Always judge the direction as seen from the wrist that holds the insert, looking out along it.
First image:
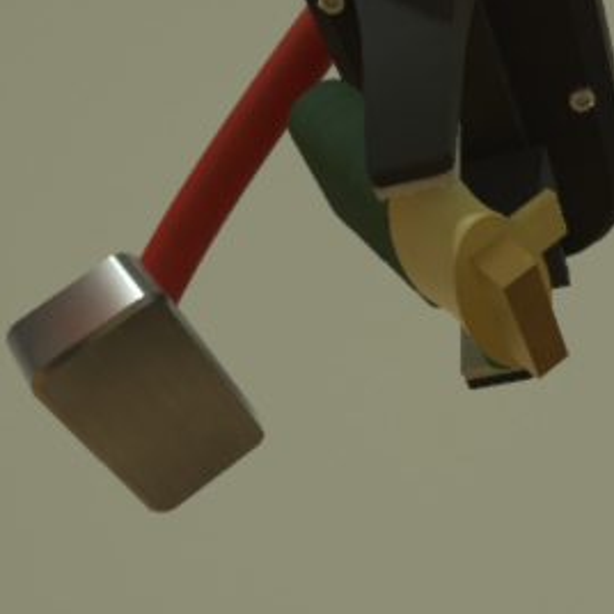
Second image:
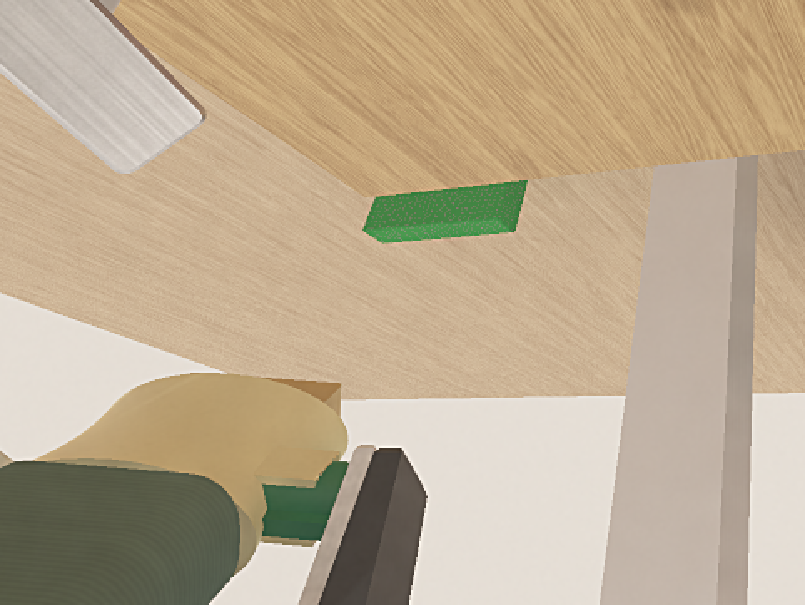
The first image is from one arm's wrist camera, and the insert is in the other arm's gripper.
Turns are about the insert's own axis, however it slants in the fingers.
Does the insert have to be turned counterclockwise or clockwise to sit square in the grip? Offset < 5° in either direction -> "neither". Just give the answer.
neither

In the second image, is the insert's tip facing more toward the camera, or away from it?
away
